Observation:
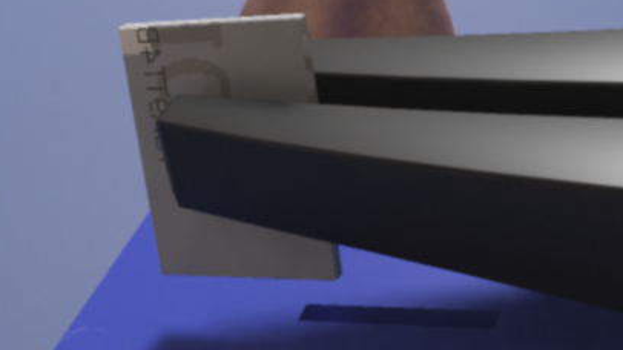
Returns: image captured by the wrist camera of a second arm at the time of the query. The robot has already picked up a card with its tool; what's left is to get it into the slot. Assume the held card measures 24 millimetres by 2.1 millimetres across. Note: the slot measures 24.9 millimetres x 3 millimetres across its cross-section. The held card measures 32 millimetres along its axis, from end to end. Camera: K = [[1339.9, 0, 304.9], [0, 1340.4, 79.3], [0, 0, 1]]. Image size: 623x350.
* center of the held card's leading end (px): (249, 275)
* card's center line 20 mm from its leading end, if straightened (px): (201, 141)
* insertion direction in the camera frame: [0.26, 0.84, 0.48]
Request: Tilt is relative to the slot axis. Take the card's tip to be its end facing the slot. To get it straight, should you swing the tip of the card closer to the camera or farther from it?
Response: farther
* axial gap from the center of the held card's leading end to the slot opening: 5.8 mm
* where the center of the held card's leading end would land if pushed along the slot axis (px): (263, 310)
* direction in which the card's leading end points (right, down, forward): [0.14, 0.96, 0.22]
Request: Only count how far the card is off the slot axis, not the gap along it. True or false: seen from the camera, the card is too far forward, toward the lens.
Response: False
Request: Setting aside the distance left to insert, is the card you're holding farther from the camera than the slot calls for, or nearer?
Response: Farther
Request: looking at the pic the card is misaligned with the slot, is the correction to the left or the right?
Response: to the right
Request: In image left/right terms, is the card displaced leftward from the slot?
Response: Yes
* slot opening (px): (396, 315)
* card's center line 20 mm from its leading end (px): (224, 118)
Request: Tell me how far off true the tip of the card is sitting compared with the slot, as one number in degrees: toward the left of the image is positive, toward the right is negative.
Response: 10°
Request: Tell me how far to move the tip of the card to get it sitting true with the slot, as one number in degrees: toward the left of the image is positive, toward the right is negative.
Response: -10°
